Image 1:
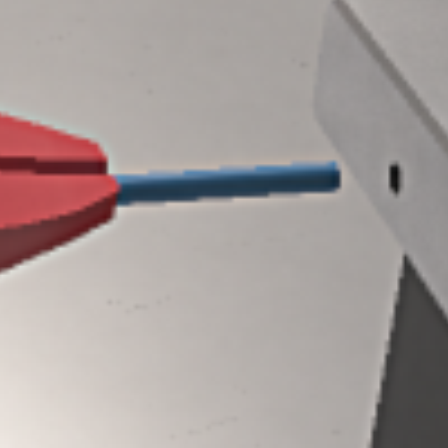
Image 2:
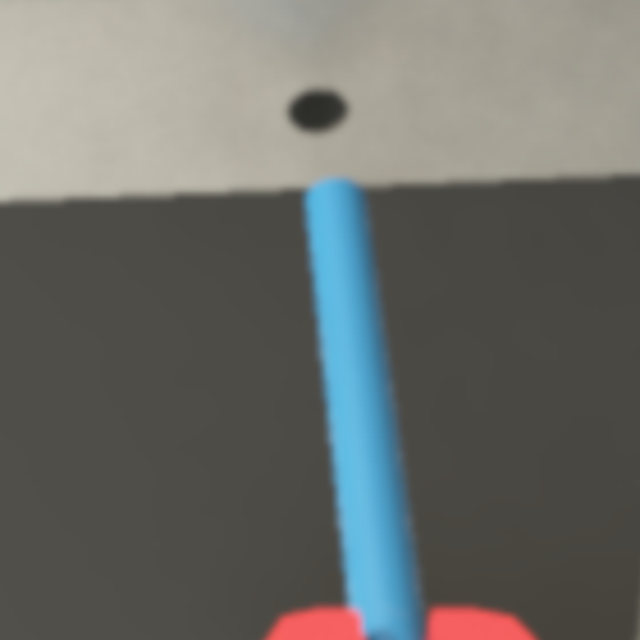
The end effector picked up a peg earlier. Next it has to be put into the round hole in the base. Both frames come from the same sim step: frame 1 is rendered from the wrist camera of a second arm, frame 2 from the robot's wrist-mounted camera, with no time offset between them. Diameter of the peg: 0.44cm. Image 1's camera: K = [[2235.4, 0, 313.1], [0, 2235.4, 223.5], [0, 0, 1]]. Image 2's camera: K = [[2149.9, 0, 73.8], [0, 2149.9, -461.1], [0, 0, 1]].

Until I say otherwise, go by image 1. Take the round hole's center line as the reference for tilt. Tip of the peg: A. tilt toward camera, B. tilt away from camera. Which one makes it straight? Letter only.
B
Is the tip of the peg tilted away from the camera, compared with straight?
No
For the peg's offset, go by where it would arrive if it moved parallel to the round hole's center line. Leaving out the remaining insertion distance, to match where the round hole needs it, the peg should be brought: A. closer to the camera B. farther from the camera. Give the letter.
B
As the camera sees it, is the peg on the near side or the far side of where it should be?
the near side
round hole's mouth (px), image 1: [395, 178]
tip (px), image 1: [335, 176]
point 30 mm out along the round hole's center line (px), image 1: [204, 184]
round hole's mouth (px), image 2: [317, 111]
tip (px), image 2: [336, 198]
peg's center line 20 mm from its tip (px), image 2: [365, 436]
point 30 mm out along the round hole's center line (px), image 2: [362, 438]
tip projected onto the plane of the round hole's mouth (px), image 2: [322, 103]
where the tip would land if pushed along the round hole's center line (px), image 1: [396, 174]
